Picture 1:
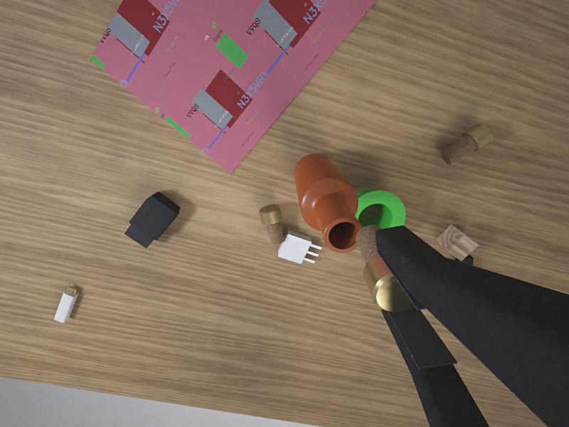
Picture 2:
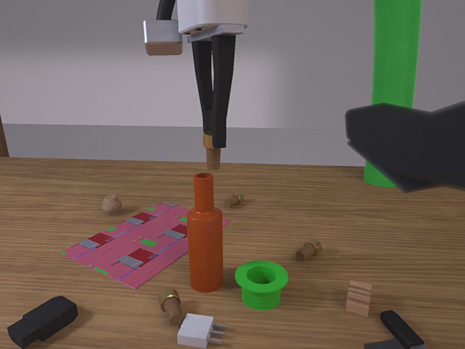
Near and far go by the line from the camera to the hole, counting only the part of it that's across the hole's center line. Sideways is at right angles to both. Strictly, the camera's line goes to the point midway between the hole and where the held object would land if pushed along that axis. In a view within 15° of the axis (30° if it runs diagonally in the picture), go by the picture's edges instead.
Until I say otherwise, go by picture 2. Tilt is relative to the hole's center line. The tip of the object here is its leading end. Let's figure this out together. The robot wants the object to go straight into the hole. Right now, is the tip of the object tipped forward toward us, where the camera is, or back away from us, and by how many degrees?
Back away from us, 5 degrees.

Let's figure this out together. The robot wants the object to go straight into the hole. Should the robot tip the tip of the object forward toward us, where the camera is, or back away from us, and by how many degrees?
Forward toward us, 5 degrees.

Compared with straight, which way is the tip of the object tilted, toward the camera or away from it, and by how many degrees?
Away from the camera, 5°

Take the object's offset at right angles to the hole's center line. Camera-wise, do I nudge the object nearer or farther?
nearer

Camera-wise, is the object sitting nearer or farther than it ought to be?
farther

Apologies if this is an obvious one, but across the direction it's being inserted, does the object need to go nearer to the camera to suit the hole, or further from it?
nearer

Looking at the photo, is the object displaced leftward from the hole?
No

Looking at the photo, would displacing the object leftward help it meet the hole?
Yes
